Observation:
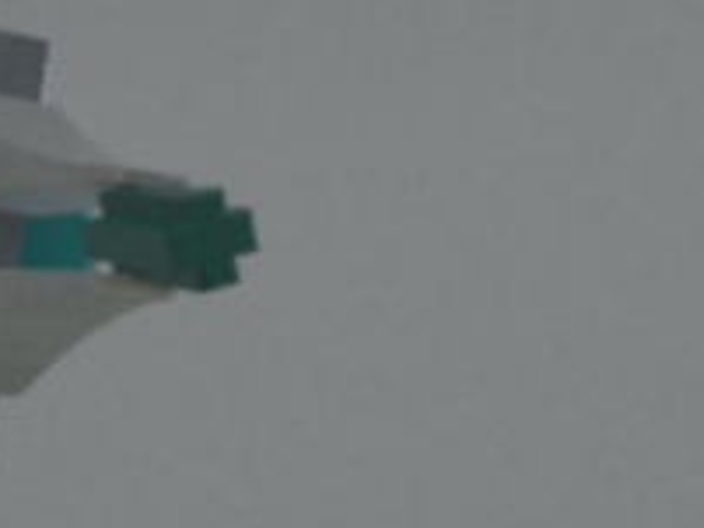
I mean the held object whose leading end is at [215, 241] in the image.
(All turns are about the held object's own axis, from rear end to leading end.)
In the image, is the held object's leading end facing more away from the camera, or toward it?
toward

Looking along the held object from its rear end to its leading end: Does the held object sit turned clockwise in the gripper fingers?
yes
